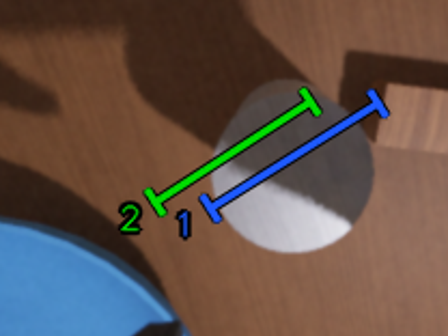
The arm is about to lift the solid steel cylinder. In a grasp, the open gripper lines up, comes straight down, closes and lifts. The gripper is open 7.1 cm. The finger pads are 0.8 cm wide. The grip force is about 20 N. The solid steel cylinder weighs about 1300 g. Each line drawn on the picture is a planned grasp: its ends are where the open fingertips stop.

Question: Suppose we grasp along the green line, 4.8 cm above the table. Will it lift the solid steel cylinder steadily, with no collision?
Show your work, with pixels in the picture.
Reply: Open fingertips: (155, 202) and (310, 101)
Way in: a finger hits the solid steel cylinder at (318, 98).
Answer: No
